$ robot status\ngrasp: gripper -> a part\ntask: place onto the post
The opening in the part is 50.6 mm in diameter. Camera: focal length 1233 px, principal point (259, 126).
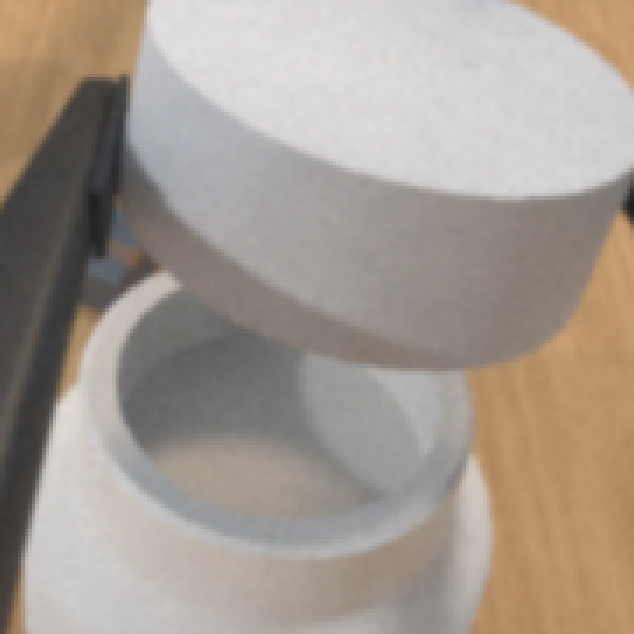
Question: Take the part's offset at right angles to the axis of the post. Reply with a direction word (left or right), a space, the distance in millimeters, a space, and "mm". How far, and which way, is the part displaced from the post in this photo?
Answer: right 4.9 mm
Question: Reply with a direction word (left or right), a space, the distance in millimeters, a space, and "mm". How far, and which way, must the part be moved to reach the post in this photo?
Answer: left 4.9 mm
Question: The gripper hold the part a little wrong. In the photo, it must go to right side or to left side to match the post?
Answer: Left side
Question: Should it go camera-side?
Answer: Yes.
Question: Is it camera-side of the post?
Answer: No.
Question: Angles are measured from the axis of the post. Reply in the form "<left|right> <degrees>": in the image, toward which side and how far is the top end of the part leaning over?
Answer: right 5
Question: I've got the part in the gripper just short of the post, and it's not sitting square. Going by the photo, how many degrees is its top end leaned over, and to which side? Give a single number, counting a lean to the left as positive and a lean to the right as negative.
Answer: -5°
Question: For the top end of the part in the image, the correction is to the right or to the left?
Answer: left
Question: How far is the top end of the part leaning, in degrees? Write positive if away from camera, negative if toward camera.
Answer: +7°
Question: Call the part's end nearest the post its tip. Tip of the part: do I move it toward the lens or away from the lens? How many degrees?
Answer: Away from the lens, 7°
